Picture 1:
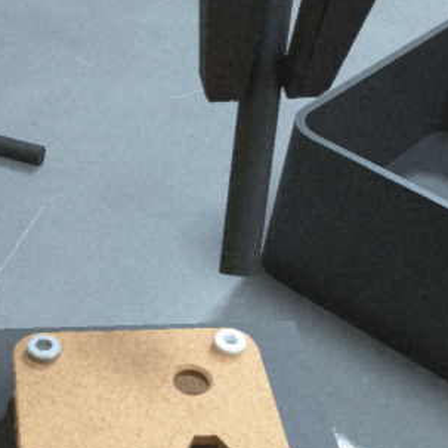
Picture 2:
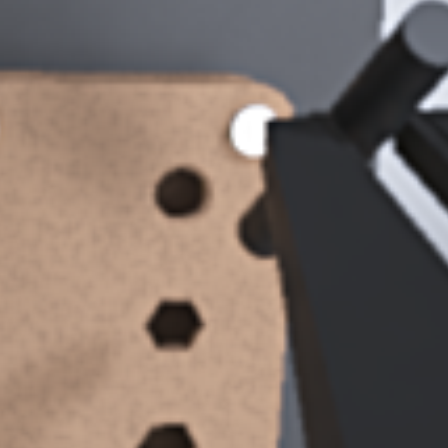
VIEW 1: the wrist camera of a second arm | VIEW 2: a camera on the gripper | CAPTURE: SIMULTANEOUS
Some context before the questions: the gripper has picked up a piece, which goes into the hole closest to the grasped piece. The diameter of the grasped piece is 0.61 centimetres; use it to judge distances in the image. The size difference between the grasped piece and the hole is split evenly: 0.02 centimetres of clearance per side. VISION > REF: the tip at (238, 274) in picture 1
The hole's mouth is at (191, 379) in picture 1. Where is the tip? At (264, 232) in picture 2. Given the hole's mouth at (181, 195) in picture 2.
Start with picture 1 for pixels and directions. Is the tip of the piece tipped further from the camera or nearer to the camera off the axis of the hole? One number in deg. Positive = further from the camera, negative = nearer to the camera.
-32

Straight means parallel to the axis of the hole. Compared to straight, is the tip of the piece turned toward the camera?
Yes

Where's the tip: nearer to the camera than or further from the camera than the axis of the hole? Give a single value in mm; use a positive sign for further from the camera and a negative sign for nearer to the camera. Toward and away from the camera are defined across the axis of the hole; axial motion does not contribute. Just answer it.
1.3

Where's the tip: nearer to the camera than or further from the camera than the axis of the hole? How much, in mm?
Further, 1.3 mm

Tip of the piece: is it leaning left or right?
Right.

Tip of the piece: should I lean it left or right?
Left.

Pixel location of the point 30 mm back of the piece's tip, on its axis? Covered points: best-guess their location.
(263, 66)

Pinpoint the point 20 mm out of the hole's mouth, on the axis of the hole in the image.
(209, 290)

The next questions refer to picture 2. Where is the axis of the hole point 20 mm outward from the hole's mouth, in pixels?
(218, 227)

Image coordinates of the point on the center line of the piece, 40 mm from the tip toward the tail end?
(413, 60)

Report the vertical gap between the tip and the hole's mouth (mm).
23.2 mm

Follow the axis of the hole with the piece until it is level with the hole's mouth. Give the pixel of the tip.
(215, 194)

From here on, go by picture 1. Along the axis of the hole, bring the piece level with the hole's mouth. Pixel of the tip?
(214, 378)

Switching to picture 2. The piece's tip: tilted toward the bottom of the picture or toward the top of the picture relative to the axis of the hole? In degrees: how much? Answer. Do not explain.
Down, 32°

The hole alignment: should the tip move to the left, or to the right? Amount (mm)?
Left, 4.1 mm

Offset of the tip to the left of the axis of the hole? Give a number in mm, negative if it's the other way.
-4.1
